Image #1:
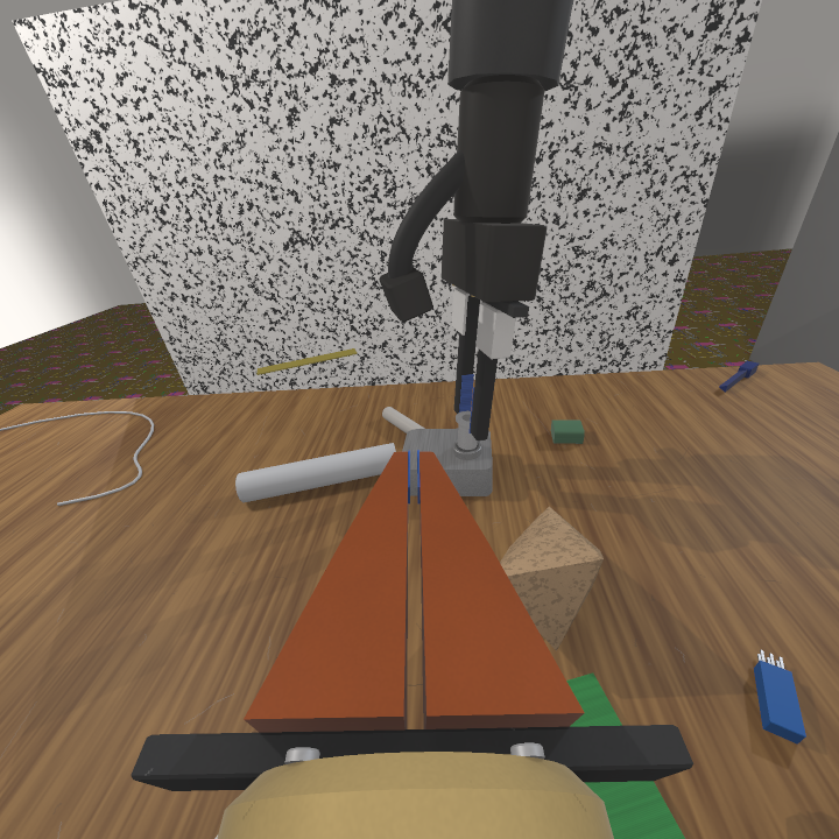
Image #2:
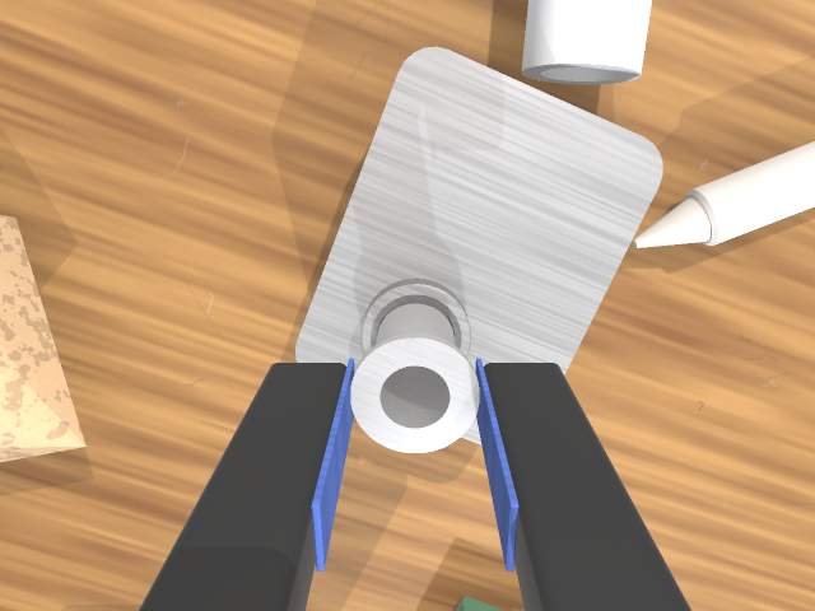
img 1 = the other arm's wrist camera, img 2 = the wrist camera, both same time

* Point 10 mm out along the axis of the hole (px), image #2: (416,354)
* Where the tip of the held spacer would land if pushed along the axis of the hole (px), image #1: (467,445)
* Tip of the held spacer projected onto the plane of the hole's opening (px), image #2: (415,338)
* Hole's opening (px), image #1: (467,445)
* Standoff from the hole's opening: 0.9 mm
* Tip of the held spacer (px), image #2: (415,339)
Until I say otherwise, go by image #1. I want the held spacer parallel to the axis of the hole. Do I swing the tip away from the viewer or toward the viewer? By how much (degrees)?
Away, 2°
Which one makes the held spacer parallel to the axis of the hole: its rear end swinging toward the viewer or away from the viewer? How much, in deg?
Toward, 2°
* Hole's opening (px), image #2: (416,339)
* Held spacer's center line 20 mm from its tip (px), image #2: (415,384)
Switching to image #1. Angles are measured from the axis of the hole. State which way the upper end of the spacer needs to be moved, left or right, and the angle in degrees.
Left, 5 degrees
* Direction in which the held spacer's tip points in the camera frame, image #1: [0.00, 0.86, 0.51]
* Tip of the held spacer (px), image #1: (467,444)
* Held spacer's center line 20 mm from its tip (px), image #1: (468,423)
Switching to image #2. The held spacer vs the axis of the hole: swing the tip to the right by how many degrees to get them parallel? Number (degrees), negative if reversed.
0
